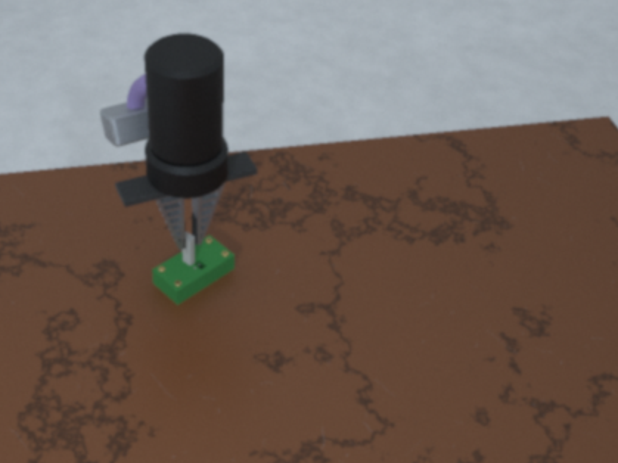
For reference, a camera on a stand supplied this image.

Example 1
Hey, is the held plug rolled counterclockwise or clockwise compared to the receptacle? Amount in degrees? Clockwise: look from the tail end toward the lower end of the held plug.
Hard to tell from this view: somewhere between 10 degrees clockwise and 33 degrees counterclockwise. I'd look again from closer, or from another side.
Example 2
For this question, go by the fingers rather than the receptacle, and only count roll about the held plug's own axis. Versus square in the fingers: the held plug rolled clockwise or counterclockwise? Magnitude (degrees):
Unclear from this view: somewhere between 7 degrees counterclockwise and 51 degrees counterclockwise. I'd look again from closer, or from another side.
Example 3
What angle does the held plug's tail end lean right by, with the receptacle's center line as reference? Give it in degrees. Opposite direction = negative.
0
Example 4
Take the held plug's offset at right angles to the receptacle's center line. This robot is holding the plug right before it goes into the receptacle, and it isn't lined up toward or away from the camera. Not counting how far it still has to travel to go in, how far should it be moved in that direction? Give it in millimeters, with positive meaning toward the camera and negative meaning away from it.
+3.6 mm
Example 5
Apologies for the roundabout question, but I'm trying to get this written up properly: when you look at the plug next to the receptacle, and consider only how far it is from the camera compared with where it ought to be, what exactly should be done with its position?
Move it closer to the camera
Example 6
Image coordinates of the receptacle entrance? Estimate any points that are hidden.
(200, 264)
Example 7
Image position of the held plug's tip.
(188, 261)
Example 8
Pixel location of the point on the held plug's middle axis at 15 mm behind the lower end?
(188, 248)
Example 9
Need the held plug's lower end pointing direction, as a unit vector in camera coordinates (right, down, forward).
[-0.02, 0.69, 0.72]
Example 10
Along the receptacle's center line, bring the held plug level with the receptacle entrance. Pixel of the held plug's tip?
(188, 261)
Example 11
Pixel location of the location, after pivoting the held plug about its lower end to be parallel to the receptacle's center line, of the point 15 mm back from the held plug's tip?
(188, 248)
